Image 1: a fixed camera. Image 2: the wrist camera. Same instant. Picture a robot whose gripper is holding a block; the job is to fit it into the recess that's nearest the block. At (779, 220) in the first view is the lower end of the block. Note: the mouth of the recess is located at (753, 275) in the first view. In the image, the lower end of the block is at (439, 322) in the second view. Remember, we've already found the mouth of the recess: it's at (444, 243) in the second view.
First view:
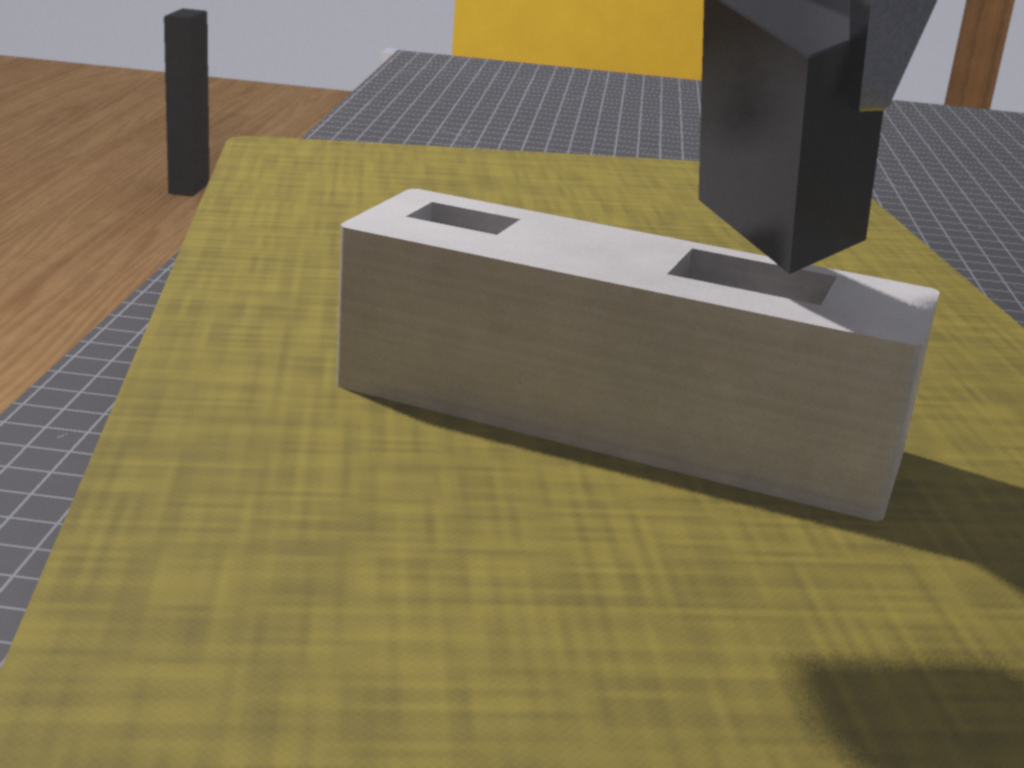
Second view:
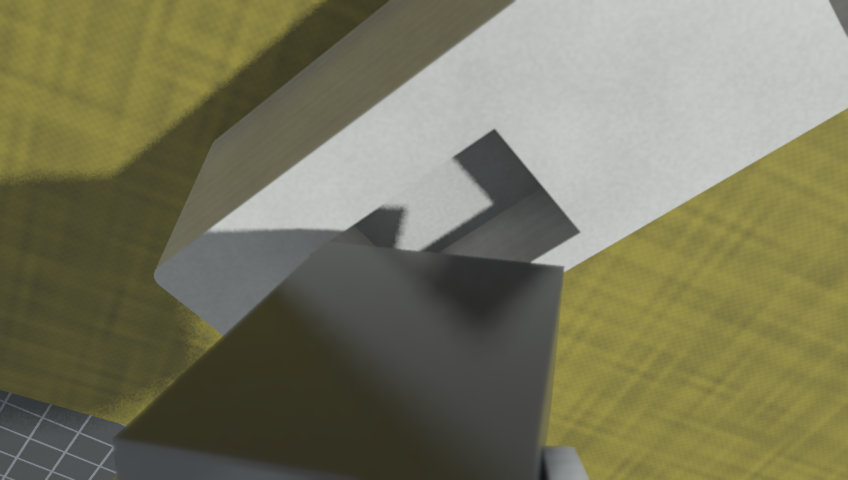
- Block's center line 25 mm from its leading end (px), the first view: (787, 131)
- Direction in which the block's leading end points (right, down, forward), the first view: [0.08, 0.72, 0.69]
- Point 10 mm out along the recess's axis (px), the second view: (445, 282)
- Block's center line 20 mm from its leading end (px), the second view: (408, 385)
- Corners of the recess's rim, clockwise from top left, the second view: (309, 254), (494, 128), (581, 232), (402, 338)
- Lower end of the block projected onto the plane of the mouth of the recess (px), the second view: (437, 266)
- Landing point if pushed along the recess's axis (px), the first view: (770, 274)
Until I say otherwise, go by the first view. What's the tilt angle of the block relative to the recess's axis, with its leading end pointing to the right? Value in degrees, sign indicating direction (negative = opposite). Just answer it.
4
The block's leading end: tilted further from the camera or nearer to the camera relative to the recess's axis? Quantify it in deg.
21° further
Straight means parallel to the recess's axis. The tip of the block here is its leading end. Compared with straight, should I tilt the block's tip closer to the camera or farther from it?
Closer to the camera.
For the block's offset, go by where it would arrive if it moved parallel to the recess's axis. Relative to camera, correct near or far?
Near
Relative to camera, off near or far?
Far
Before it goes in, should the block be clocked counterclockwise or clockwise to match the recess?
counterclockwise
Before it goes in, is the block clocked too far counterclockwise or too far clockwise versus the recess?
clockwise
